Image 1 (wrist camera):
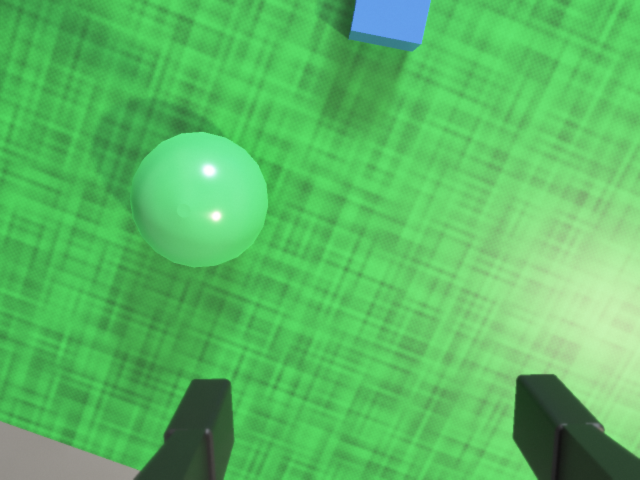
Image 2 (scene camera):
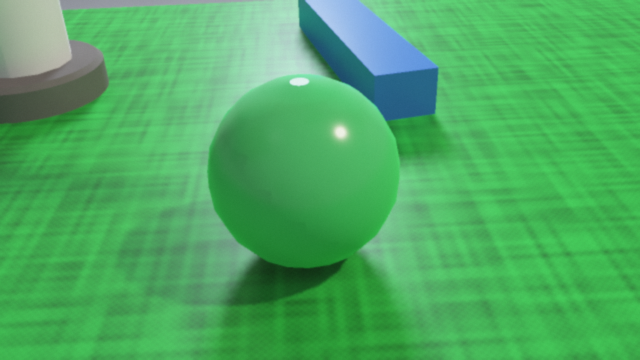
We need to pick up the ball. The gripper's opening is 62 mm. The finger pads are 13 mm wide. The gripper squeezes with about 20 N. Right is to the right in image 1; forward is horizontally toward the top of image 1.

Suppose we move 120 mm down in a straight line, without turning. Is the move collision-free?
Yes.
